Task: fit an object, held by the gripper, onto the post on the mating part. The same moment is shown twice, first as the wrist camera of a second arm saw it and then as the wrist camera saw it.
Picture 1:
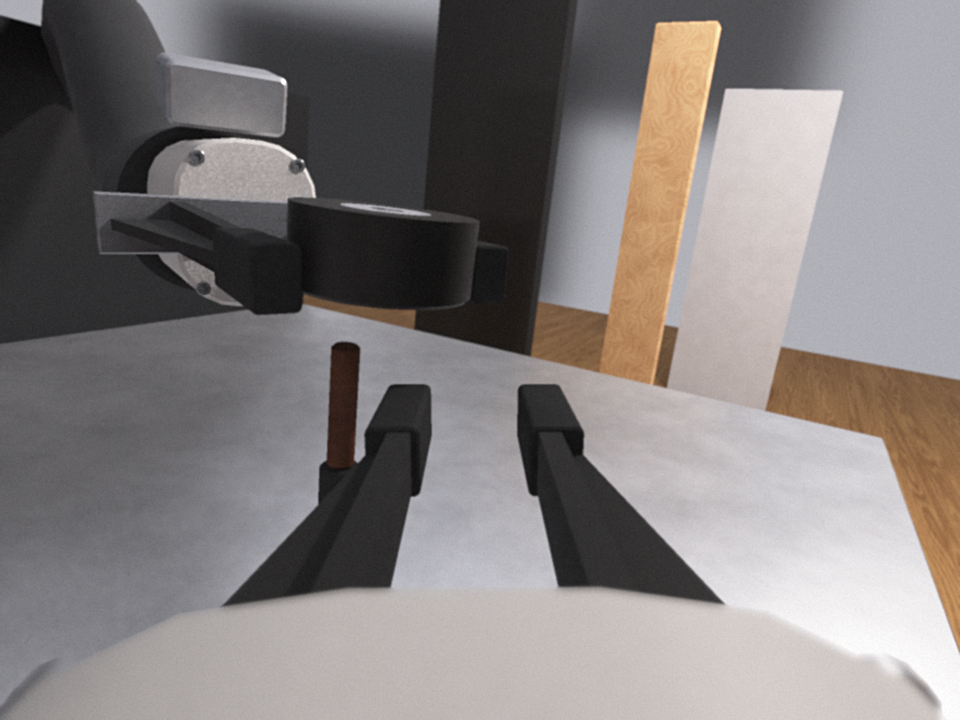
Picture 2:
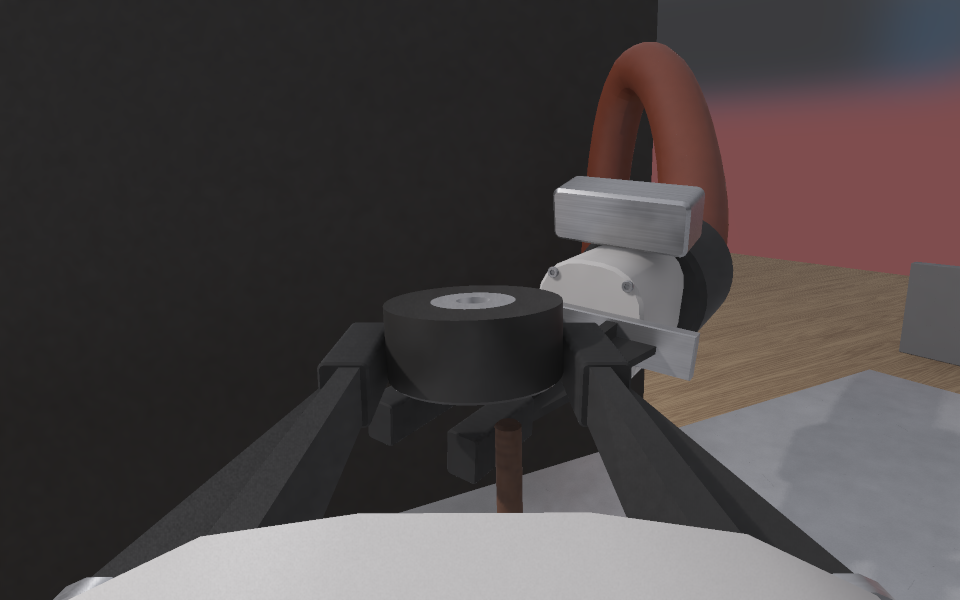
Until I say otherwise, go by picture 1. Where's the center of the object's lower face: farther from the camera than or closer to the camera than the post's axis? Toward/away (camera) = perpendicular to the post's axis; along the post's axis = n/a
farther
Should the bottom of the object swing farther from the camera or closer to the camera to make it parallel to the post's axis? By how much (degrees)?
1° closer
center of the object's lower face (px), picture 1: (380, 289)
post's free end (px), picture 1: (346, 344)
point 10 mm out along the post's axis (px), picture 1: (348, 300)
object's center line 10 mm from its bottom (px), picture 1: (383, 245)
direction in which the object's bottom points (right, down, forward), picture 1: [-0.12, 0.95, 0.28]
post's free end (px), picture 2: (508, 422)
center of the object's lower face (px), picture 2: (475, 373)
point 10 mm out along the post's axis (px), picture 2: (507, 383)
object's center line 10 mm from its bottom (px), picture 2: (474, 333)
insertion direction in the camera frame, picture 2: [0.03, 0.98, 0.22]
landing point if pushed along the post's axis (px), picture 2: (477, 422)
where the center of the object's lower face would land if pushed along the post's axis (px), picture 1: (376, 342)
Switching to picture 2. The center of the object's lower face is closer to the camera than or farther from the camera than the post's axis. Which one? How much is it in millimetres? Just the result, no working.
0 mm
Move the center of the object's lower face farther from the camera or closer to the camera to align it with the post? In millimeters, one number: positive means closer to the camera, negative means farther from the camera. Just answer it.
0
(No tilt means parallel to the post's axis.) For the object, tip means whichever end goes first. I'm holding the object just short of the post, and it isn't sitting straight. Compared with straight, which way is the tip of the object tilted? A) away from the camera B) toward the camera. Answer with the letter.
B
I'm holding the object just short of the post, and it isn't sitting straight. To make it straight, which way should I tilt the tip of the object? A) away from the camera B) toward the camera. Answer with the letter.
A
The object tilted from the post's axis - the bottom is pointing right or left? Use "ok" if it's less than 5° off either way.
ok
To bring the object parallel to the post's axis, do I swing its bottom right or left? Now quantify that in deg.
0°
